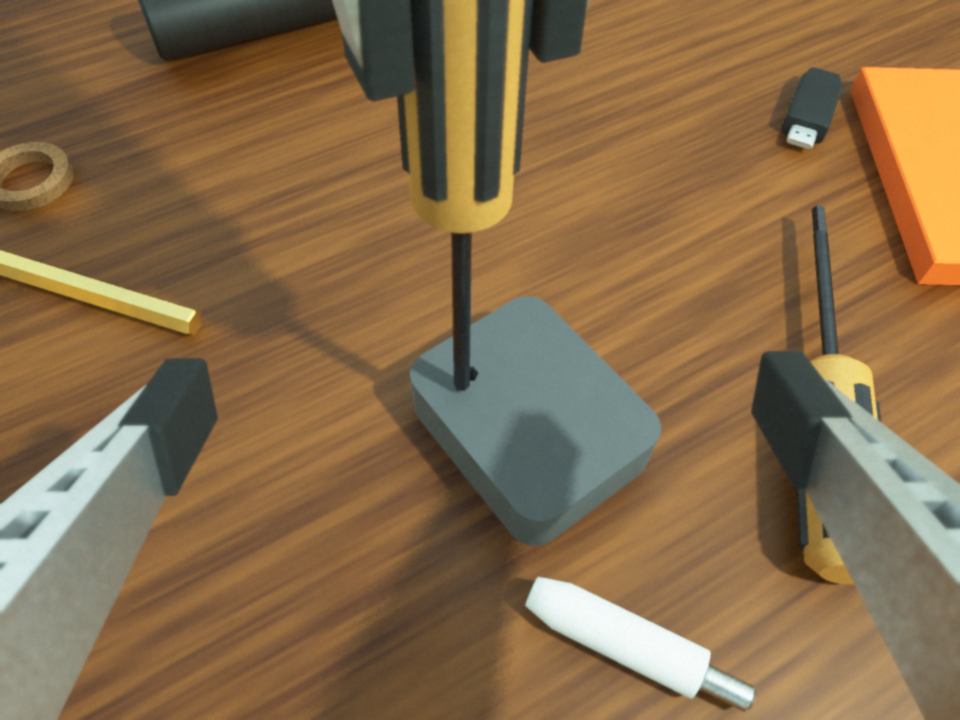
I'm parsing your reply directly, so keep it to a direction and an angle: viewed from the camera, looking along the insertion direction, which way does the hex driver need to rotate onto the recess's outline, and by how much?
counterclockwise 15°

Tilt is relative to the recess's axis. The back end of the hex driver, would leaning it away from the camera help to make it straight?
No

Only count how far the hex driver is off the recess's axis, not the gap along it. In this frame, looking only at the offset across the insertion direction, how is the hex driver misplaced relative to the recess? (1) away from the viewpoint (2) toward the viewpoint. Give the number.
2

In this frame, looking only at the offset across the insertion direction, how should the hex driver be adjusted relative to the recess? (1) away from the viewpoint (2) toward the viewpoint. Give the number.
1

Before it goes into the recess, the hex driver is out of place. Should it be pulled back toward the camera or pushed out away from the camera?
Pushed out

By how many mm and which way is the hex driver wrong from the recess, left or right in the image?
1.8 mm left

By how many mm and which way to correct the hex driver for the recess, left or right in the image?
1.8 mm right
